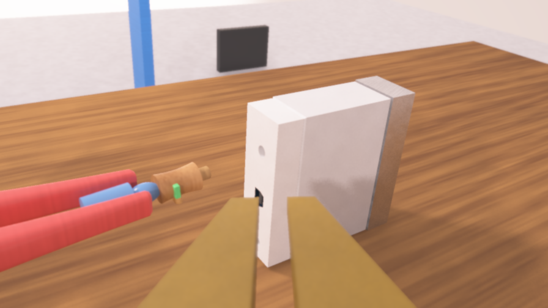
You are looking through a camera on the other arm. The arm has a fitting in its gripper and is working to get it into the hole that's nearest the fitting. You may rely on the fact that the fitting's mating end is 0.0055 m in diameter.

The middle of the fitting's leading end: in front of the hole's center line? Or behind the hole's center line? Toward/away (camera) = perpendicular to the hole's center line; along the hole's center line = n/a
In front
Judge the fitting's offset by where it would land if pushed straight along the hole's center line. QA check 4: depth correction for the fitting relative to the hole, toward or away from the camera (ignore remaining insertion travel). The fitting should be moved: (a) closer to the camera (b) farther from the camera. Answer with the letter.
b
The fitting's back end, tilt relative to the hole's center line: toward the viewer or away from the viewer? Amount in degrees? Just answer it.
Away, 1°
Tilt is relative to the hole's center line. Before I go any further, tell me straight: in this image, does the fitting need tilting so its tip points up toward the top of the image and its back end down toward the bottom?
No
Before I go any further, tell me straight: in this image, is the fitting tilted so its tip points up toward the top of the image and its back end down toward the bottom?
Yes
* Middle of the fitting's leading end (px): (208, 172)
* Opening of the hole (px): (261, 151)
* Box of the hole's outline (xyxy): [258, 145, 265, 157]
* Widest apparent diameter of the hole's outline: 13 px
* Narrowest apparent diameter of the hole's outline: 6 px
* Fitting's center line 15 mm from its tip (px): (174, 183)
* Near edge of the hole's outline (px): (264, 150)
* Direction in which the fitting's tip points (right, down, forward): [0.82, -0.28, 0.49]
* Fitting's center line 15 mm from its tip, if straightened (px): (173, 181)
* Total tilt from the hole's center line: 4°
